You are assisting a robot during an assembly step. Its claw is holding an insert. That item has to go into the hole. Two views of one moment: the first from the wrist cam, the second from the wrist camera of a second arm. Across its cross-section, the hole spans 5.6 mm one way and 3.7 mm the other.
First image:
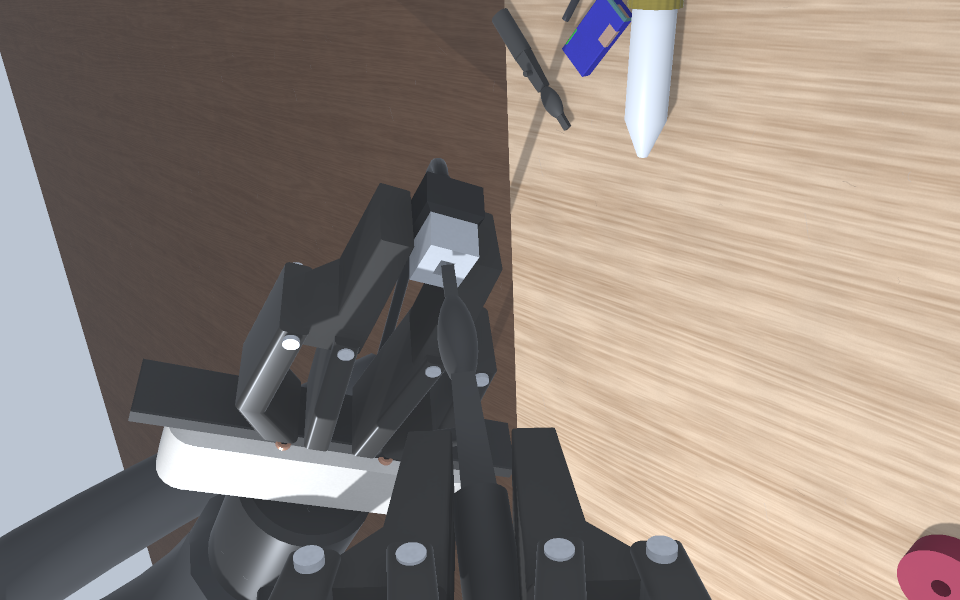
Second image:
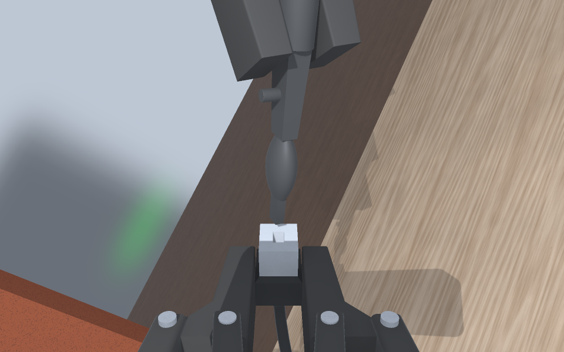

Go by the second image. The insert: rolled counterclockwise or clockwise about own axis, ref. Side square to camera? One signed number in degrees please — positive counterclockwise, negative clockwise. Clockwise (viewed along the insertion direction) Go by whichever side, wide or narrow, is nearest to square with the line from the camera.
28
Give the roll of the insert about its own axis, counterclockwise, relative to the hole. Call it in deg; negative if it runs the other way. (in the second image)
26
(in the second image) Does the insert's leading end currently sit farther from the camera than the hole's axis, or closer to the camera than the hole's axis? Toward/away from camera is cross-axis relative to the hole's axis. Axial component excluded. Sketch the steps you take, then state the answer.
The second image: tip at [276, 220], hole at [278, 237]
The first image: tip at [447, 270], hole at [443, 268]
Let g be the gap along the axis, d the offset away from the second image's camera, and s the offset to the right in the second image
s ≈ -0.7 mm
In the second image it looks 5.5 mm out along the axis: 0.78 g + 0.62 d = 5.5
In the first image it looks 0.6 mm out along the axis: 0.78 g - 0.57 d + 0.25 s = 0.6
Solving: g = 3.9 mm, d = 4.0 mm
Answer: Farther
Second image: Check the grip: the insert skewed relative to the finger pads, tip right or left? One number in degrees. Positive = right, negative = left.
-6
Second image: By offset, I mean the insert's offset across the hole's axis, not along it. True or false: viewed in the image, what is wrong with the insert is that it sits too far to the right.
False
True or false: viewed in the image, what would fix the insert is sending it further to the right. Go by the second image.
True
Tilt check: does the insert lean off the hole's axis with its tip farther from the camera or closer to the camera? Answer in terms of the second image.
Closer
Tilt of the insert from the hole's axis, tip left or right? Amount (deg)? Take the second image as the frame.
4° left
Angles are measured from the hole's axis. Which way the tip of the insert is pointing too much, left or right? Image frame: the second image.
It points too much to the left.
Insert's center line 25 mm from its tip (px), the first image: [460, 359]
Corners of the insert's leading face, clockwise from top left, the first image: [441, 265], [453, 263], [454, 276], [442, 277]
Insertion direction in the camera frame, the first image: [-0.04, -0.81, 0.58]
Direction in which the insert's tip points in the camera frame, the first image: [-0.13, -0.80, 0.58]
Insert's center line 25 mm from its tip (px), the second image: [282, 151]
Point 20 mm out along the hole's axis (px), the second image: [278, 185]
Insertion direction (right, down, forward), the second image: [0.00, 0.85, 0.52]
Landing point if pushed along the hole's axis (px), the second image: [276, 229]
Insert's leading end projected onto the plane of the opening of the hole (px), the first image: [447, 258]
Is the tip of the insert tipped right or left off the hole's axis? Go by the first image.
Left
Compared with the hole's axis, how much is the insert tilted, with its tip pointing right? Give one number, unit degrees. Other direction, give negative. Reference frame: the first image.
-5
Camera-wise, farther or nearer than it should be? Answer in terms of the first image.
Nearer
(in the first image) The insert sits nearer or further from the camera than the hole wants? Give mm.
Nearer, 4.0 mm.
